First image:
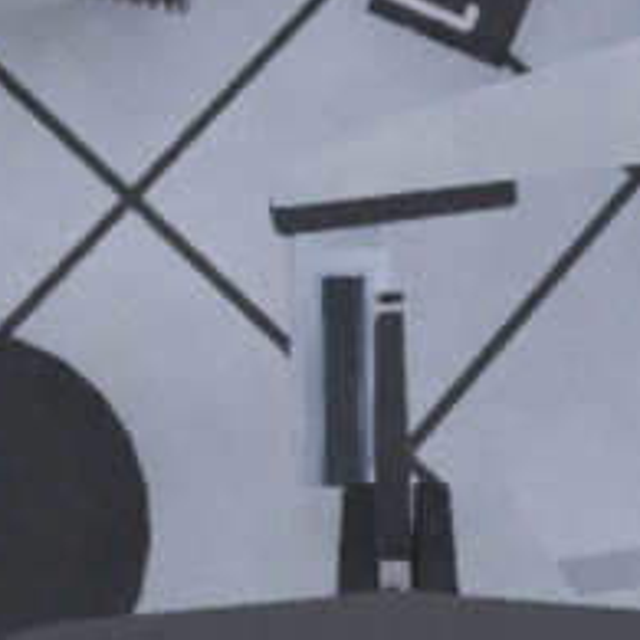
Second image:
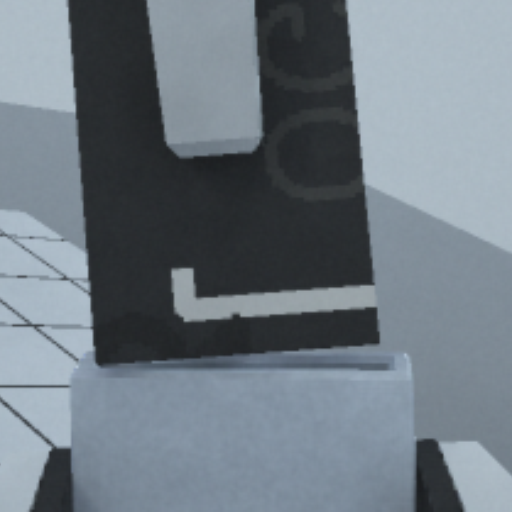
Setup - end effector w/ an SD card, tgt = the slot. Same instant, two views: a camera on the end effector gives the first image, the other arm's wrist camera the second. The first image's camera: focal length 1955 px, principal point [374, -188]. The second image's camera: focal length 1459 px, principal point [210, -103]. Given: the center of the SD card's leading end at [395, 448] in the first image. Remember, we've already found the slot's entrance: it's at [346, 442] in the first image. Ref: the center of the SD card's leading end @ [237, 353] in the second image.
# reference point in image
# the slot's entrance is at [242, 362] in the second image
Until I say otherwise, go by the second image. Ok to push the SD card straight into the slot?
Not yet. Swing the SD card's rear end 4° right and 5° closer to the camera, pivoting on its leading end. Move the SD card 4 mm farther from the camera. Then push it straight in.
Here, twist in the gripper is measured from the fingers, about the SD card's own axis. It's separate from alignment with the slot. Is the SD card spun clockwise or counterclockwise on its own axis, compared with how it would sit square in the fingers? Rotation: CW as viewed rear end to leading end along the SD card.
counterclockwise
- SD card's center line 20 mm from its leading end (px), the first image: [397, 558]
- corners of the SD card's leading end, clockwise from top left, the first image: [375, 292], [403, 291], [416, 602], [388, 604]
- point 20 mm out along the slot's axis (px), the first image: [364, 527]
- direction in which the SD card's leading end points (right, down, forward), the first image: [0.01, -0.04, 1.00]
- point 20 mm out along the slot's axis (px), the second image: [236, 131]
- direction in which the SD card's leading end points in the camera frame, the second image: [0.09, 0.99, -0.12]
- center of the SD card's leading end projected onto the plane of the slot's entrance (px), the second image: [238, 374]
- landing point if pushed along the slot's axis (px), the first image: [393, 441]
